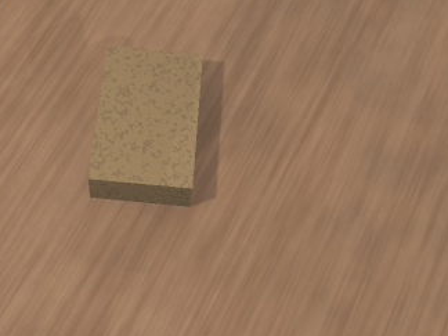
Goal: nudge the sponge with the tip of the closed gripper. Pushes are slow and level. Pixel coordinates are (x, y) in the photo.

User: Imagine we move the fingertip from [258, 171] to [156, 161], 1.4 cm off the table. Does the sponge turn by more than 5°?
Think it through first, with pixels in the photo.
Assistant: In the photo, it goes mostly left.
The center of mass is at [147, 124].
The push's line passes below the center of mass.
Pushing left, below the center of mass, turns it clockwise.
Answer: Yes.
